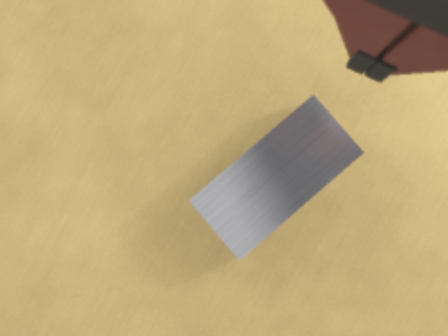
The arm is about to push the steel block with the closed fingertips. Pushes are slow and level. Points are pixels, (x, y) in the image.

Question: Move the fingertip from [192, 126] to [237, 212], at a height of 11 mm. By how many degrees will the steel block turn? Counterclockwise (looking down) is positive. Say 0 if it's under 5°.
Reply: 35
